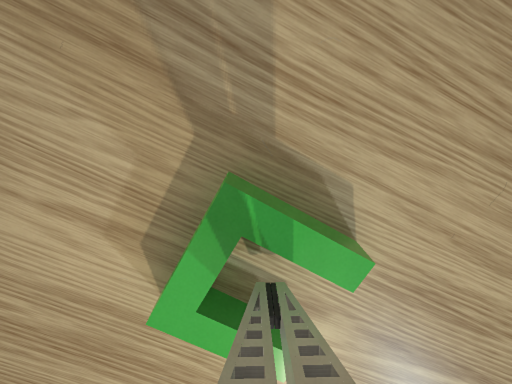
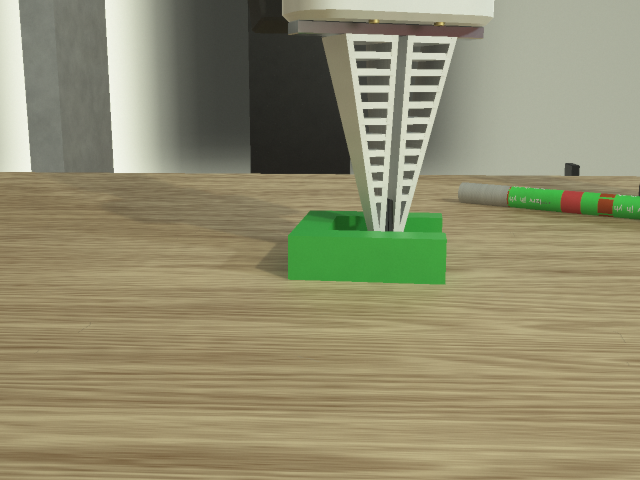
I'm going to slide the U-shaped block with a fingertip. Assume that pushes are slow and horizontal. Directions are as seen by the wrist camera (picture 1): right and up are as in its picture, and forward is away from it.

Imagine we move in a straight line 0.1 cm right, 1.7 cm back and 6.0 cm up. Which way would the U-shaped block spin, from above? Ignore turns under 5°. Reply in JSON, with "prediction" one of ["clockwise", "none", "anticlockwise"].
{"prediction": "anticlockwise"}

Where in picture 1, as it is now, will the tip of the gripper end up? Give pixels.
(274, 157)
